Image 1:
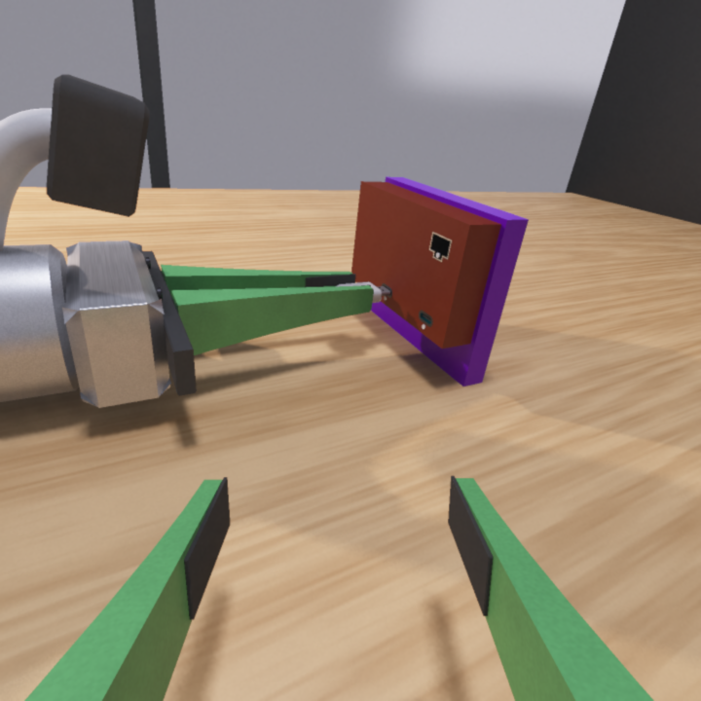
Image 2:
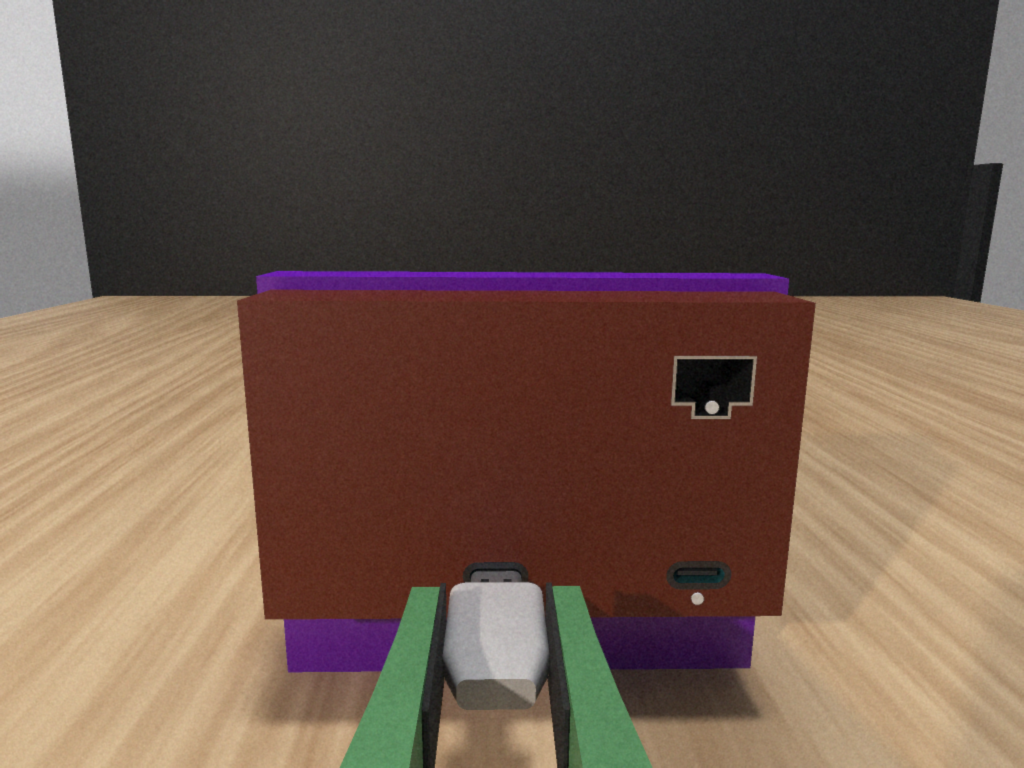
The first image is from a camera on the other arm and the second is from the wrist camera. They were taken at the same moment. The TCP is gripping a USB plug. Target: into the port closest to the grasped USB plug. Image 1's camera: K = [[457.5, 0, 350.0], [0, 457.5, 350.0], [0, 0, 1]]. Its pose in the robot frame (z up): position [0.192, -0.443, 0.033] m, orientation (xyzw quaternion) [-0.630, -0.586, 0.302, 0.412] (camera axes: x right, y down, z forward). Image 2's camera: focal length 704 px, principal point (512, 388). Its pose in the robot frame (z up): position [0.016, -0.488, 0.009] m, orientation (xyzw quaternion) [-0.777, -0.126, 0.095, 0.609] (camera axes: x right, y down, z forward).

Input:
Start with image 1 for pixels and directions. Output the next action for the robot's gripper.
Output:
It's lined up and straight, so guide it straight in.

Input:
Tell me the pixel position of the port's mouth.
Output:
(386, 290)

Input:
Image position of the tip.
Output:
(386, 290)

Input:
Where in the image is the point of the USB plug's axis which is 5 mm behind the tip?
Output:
(378, 291)

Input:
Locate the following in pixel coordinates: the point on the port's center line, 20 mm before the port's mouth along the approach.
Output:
(351, 293)

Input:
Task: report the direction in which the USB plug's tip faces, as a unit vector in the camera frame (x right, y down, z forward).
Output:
[0.89, -0.14, 0.44]

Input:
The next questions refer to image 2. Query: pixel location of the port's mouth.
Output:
(495, 576)

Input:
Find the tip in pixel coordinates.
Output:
(496, 577)

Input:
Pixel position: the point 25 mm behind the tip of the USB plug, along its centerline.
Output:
(496, 672)

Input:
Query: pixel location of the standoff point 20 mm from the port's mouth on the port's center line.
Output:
(495, 648)

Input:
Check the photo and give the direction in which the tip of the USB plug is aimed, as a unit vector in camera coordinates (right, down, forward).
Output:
[-0.02, -0.24, 0.97]

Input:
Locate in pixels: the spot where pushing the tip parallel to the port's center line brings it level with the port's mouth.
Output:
(496, 576)

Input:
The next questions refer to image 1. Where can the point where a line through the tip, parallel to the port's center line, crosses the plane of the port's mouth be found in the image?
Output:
(386, 290)
